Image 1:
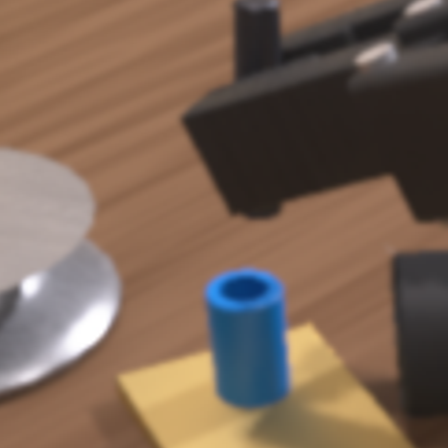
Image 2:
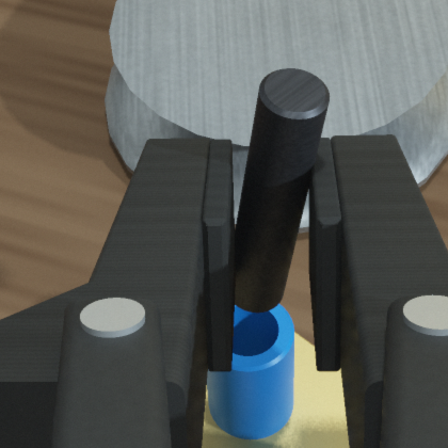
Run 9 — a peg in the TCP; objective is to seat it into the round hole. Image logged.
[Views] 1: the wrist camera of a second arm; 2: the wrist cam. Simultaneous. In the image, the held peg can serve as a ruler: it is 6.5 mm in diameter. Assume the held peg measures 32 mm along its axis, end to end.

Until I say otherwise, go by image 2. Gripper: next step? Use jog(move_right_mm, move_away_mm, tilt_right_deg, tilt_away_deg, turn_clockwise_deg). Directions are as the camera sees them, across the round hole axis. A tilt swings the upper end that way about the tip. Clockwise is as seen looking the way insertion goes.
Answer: jog(-0.9, 3.1, -8, 1, 0)
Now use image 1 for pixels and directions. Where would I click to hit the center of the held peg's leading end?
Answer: [259, 213]
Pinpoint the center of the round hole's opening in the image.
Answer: [243, 288]
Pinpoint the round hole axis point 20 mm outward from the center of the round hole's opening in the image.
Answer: [231, 166]
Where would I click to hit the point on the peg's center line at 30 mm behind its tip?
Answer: [256, 10]
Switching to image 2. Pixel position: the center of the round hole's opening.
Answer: [247, 329]
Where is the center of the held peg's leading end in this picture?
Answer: [254, 290]
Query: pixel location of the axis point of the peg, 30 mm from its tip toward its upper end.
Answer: [292, 103]
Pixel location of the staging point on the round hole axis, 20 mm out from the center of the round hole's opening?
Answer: [243, 226]
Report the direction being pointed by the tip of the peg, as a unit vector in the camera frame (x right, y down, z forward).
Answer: [-0.08, 0.66, 0.75]
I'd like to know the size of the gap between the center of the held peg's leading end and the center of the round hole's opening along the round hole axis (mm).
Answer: 12.5 mm
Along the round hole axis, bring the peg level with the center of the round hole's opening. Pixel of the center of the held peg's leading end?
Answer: [256, 351]
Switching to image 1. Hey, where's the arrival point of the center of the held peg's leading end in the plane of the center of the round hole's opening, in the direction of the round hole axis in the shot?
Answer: [266, 289]
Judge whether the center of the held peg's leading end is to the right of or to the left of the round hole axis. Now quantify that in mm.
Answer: Right, 3.2 mm
